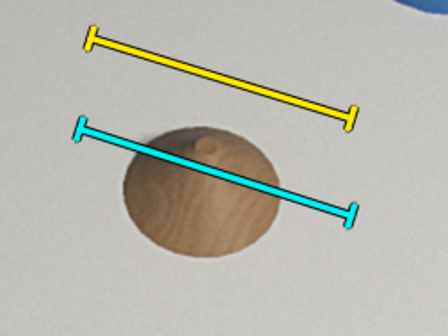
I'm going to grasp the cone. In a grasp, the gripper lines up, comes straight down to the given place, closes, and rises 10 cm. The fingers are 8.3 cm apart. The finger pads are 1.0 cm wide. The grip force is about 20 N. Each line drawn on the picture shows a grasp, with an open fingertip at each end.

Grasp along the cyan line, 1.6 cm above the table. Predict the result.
It slips out of the fingers as they lift.
